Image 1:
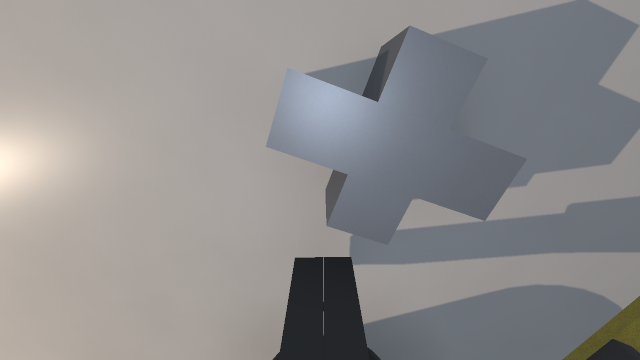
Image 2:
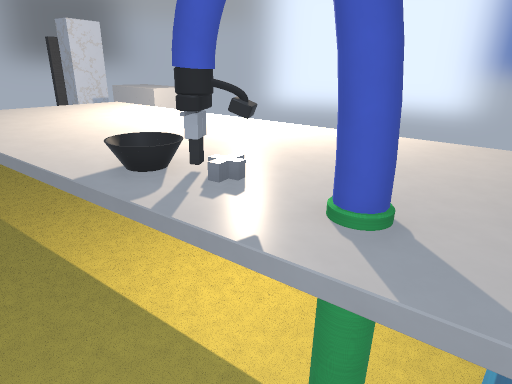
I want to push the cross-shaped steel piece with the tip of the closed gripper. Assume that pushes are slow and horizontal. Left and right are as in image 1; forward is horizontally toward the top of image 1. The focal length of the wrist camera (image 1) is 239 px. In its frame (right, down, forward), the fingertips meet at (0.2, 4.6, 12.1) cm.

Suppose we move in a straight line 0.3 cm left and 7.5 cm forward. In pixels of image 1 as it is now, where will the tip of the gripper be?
(315, 117)

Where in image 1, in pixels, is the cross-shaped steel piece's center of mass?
(384, 142)

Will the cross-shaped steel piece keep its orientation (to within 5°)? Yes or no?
No
